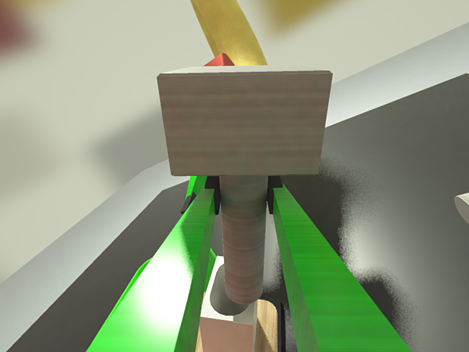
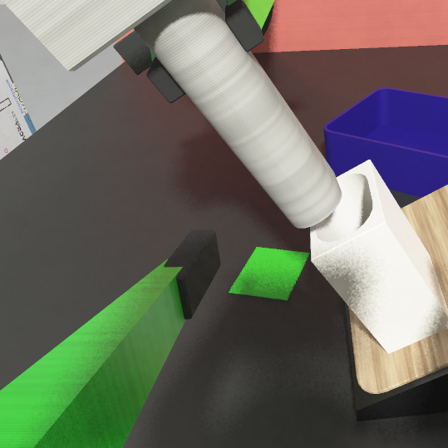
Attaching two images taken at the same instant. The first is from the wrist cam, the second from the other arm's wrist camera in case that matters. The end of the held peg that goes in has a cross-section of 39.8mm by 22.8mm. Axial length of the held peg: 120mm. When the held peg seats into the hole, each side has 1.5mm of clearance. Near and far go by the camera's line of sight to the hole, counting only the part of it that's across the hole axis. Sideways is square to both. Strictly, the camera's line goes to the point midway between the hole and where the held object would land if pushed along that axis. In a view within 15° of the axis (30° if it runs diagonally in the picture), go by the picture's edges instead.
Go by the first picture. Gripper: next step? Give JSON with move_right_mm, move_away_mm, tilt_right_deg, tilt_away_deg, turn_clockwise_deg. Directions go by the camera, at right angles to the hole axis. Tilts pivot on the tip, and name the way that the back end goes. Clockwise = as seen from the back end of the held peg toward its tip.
{"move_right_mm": -7.4, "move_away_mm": 1.3, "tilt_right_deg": 0, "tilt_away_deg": 0, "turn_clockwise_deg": 8}
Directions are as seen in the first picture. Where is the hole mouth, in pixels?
(232,285)
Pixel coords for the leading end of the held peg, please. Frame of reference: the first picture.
(243,275)
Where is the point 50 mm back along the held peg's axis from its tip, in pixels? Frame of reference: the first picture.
(243,209)
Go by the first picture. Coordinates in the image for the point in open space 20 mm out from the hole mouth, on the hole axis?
(231,262)
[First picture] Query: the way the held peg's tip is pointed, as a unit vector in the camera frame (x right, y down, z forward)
[0.02, 0.90, 0.44]
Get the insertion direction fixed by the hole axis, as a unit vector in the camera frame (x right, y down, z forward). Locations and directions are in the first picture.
[0.02, 0.90, 0.44]
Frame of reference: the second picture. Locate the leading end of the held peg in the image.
(313,196)
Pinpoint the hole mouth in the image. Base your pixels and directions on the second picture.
(342,205)
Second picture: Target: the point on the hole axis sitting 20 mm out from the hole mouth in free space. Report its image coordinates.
(316,168)
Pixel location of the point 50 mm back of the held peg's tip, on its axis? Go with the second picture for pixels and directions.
(235,91)
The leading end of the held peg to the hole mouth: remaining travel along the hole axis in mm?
9.9 mm
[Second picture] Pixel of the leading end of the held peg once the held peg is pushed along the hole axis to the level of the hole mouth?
(326,213)
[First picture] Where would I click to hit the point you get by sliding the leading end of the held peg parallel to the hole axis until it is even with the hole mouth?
(243,286)
